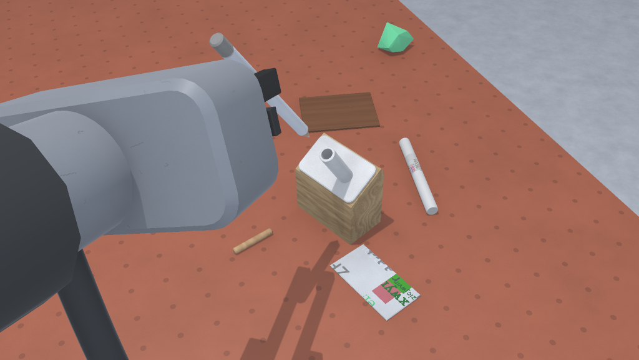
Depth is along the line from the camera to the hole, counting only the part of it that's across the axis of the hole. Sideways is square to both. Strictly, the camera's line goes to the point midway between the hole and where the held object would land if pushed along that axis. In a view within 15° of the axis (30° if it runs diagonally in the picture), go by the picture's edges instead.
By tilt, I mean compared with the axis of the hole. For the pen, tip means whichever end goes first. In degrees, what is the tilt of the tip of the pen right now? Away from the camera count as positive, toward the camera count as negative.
+3°

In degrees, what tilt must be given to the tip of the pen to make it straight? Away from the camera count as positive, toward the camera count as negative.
-3°

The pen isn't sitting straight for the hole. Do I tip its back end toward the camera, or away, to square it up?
Away

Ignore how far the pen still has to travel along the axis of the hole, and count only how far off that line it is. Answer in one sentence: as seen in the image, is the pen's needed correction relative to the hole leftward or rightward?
Its needed correction is rightward.

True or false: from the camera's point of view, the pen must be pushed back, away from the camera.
False

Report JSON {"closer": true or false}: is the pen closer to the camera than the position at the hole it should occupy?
{"closer": false}
